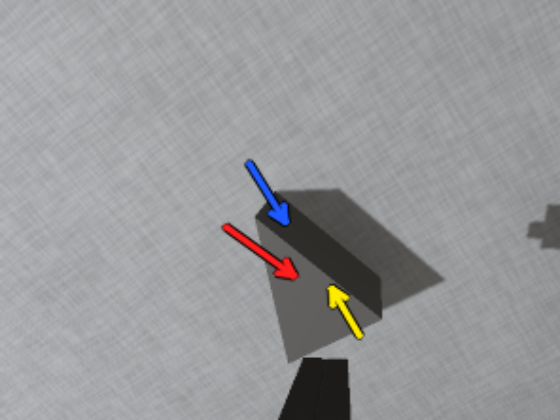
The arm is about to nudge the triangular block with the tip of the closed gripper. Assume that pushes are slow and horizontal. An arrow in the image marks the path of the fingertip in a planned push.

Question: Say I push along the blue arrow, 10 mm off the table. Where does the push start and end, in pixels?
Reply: From [249, 163] to [285, 222]

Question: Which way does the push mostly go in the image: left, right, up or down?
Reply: down

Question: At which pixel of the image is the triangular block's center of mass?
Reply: [315, 281]

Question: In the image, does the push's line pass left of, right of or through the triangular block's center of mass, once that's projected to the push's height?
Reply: Through it

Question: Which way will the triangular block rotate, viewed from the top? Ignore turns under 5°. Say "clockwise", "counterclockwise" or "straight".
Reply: straight
